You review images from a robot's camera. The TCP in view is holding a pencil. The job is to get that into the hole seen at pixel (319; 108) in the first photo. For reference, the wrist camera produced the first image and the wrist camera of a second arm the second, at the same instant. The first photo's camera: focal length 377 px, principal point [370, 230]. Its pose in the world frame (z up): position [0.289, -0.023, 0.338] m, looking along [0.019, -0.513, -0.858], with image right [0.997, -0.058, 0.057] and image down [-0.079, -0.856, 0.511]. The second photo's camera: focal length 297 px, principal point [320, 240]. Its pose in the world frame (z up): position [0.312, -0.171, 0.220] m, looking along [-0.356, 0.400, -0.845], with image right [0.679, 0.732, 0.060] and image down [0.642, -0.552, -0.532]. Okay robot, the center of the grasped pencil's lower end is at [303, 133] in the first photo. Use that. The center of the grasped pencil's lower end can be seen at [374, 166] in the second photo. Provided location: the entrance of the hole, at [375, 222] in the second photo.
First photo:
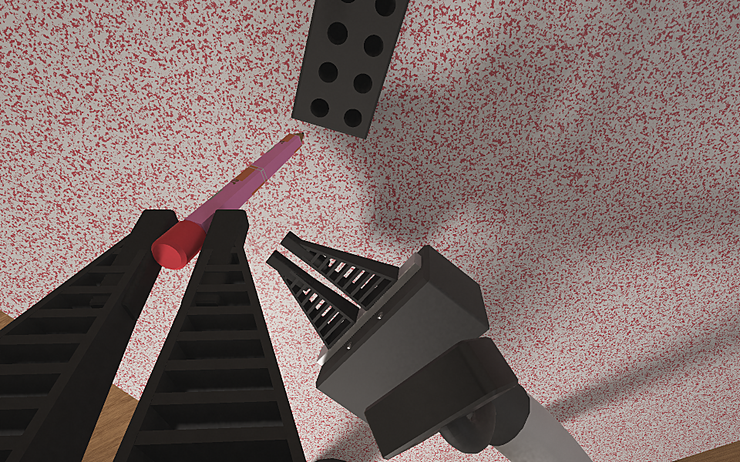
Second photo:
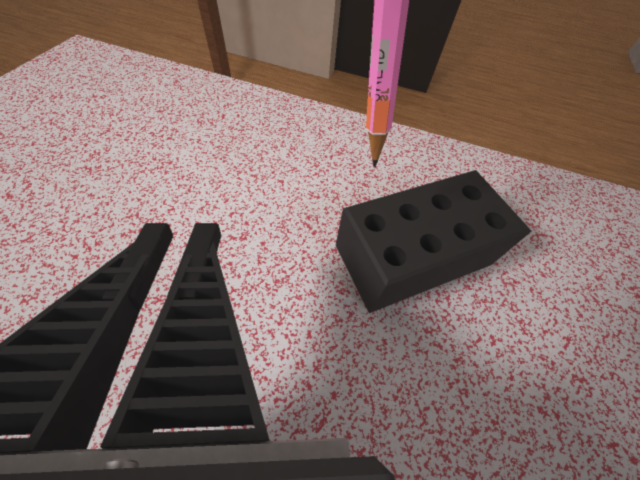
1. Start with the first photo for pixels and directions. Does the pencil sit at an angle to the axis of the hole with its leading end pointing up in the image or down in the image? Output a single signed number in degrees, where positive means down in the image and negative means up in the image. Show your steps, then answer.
Leading end at [303, 133]
50 mm back along its center line: [270, 163]
If it were straight, that would be at [292, 165]
The difference has a component of 2.3 px up in the image
At about 2.14 px/mm, that's 2.3 / 2.14 = 1.1 mm
Its rear end leans asin(1.1 / 50) = 1° that way, so its leading end points down in the image
=> 1
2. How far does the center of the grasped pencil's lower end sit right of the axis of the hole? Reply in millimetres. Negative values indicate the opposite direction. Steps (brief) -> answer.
Leading end at [303, 133], hole at [319, 108]
Gap along the axis ≈ 38.8 mm
Pushed straight in, it lands at [308, 116]
Its miss has a component of 11.4 px left
Scale that way ≈ 1.56 px/mm
Offset = 11.4 / 1.56 = 7.3 mm
=> -7.3
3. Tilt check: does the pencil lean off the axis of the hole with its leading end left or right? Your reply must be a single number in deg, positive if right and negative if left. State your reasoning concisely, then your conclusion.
Leading end at [303, 133]
50 mm back along its center line: [270, 163]
If it were straight, that would be at [292, 165]
The difference has a component of 22.1 px left
At about 2.26 px/mm, that's 22.1 / 2.26 = 9.8 mm
Its rear end leans asin(9.8 / 50) = 11° that way, so its leading end points right
=> 11
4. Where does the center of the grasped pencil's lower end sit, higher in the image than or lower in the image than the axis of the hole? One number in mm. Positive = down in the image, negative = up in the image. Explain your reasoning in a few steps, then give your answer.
Leading end at [303, 133], hole at [319, 108]
Gap along the axis ≈ 38.8 mm
Pushed straight in, it lands at [308, 116]
Its miss has a component of 7.9 px down in the image
Scale that way ≈ 1.58 px/mm
Offset = 7.9 / 1.58 = 5.0 mm
=> 5.0
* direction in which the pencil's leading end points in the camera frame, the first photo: [0.14, -0.49, 0.86]
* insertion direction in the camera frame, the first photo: [-0.06, -0.51, 0.86]
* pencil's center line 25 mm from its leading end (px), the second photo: [380, 111]
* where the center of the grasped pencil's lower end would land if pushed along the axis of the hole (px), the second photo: [359, 218]
